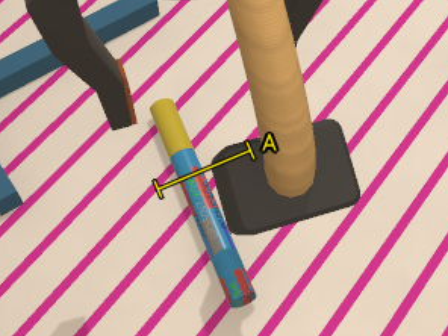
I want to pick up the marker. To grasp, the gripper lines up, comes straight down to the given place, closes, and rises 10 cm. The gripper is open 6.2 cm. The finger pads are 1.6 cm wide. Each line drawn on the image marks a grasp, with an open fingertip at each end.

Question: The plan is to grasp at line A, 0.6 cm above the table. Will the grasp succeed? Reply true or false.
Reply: true
